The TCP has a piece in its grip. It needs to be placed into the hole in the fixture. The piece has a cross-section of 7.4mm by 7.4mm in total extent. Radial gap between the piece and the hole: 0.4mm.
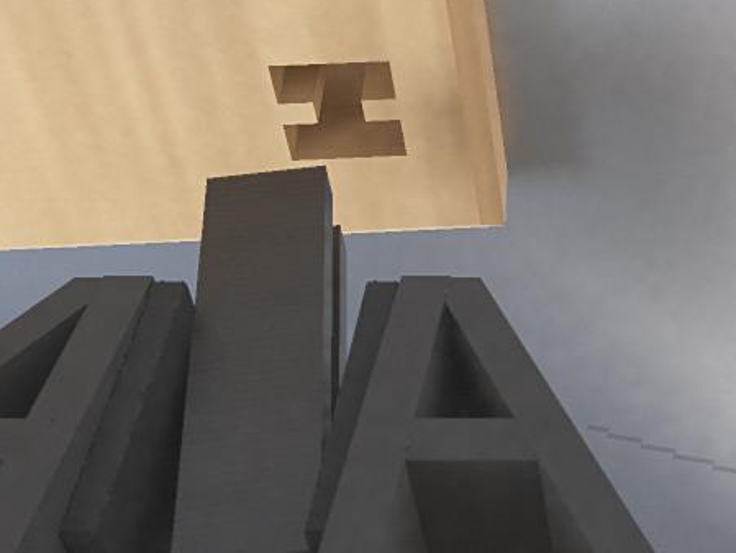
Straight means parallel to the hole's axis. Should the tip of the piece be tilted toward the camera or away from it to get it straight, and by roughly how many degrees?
Toward the camera, 2°
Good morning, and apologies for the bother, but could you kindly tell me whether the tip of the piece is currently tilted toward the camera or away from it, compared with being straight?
Away
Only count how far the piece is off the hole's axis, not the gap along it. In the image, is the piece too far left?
Yes
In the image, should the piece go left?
No
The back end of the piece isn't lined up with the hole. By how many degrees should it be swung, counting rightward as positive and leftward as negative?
-5°
